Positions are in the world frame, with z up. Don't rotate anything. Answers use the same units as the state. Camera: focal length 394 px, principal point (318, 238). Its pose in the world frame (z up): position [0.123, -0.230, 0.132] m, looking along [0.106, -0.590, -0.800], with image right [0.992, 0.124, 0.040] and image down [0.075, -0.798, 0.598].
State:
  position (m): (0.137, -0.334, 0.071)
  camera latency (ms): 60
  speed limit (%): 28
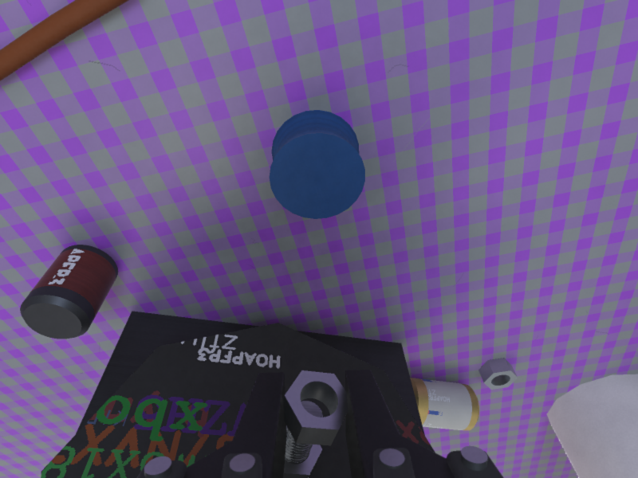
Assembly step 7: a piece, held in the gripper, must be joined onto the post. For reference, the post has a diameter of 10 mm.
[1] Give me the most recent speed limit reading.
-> 28%
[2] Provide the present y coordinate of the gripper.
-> -0.334 m
